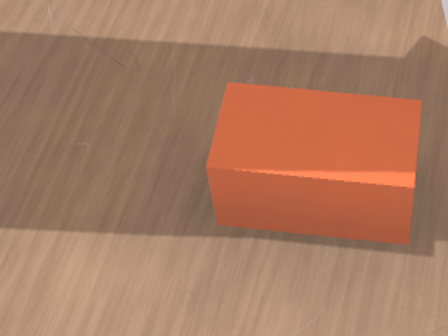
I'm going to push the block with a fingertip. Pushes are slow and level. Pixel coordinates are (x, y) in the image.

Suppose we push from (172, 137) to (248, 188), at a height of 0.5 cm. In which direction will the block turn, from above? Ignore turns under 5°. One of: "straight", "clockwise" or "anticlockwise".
anticlockwise
